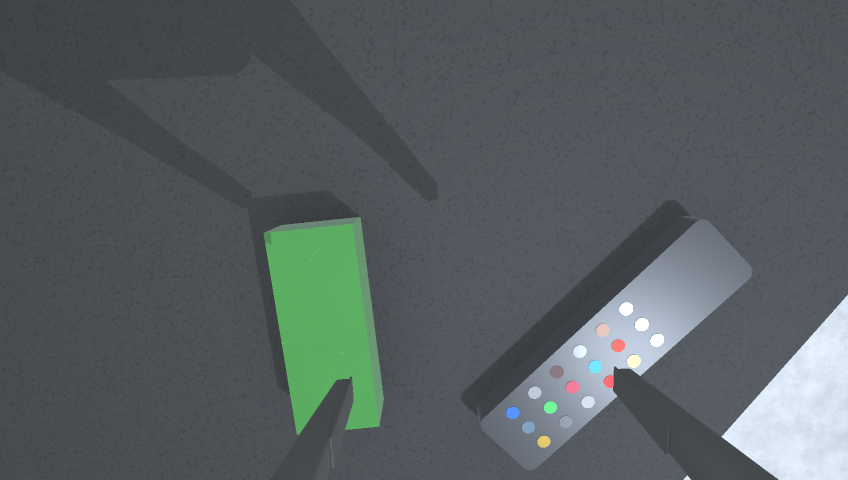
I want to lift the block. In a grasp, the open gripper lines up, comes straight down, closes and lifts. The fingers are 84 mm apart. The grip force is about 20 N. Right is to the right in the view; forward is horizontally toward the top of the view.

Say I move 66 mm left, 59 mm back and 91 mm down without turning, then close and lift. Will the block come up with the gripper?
Yes
